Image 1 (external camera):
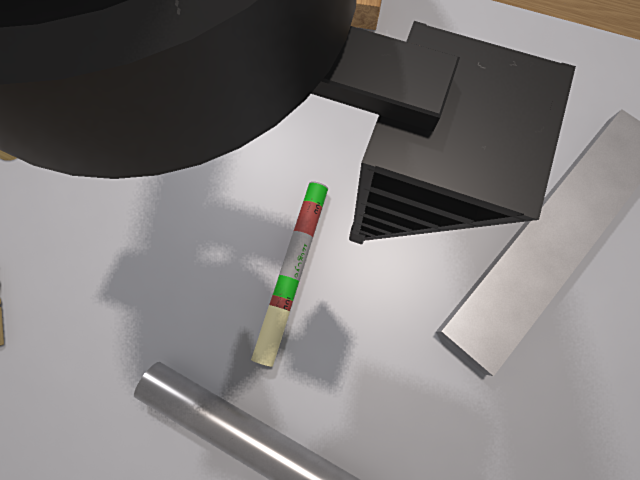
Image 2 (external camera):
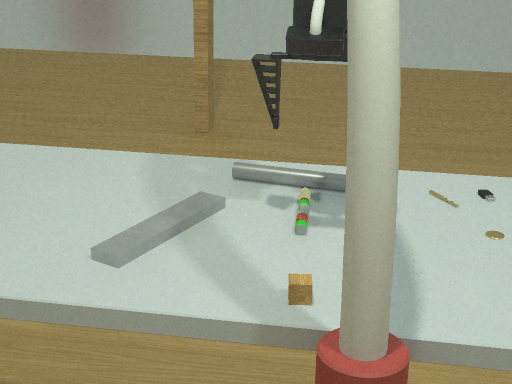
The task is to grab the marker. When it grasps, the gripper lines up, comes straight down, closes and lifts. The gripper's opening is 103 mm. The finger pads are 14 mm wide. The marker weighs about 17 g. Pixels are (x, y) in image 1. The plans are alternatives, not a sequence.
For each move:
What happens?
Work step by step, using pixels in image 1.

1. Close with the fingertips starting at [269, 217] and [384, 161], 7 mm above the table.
Way in: clear.
The fingers overlap it by 9 mm from their tips.
They meet a corner or a slope.
That's too steep for friction to hold.
Answer: It slips out as the fingers close.

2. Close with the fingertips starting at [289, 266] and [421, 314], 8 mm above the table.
Way in: a finger hits the marker at [291, 255].
Answer: A finger hits the marker on the way in.

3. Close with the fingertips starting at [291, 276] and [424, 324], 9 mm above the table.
Way in: a finger hits the marker at [285, 284].
Answer: A finger hits the marker on the way in.
